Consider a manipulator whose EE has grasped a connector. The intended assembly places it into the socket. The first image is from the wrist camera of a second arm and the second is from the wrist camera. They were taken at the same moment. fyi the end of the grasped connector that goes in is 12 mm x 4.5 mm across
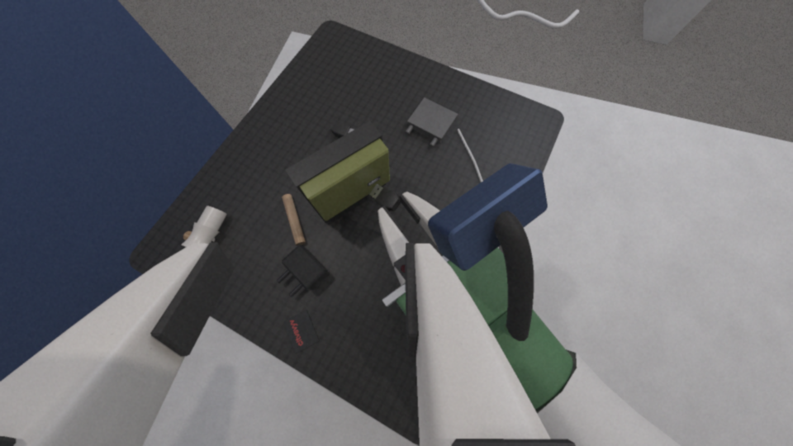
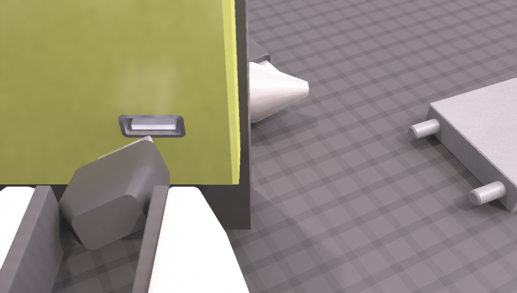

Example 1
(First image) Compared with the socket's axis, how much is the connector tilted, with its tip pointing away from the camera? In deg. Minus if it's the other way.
24
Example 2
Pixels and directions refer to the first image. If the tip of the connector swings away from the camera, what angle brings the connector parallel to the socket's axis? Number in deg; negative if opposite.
-24
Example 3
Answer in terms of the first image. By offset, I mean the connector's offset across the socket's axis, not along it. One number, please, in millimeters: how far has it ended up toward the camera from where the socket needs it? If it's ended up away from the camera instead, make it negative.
-1.4 mm
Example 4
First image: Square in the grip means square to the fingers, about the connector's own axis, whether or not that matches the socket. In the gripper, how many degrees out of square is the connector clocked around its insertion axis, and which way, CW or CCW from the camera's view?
22° CCW
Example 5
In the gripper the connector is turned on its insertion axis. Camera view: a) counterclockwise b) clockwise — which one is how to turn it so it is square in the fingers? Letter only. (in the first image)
b
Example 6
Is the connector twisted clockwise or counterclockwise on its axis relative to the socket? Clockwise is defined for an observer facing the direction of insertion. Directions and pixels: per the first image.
counterclockwise
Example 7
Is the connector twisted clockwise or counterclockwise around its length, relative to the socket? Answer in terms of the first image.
counterclockwise
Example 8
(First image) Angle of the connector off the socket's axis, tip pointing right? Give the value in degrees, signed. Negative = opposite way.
-14
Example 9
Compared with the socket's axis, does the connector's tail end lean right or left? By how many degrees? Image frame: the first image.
right, 14°
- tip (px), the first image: [374, 190]
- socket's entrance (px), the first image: [374, 181]
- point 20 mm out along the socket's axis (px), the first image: [386, 197]
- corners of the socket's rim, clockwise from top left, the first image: [368, 183], [379, 176], [379, 178], [368, 185]
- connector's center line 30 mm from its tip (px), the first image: [394, 204]
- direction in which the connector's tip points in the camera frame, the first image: [-0.64, -0.47, 0.60]
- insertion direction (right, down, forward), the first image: [-0.58, -0.78, 0.25]
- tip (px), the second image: [128, 155]
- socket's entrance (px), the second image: [152, 126]
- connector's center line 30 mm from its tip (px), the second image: [111, 216]
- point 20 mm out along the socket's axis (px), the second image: [136, 196]
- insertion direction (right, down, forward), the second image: [0.01, -0.70, 0.72]
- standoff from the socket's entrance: 6.6 mm
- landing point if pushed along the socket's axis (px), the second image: [134, 134]
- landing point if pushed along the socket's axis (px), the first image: [370, 184]
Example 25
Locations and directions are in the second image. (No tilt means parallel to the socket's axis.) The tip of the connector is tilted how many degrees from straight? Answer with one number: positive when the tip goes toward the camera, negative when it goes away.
-27°
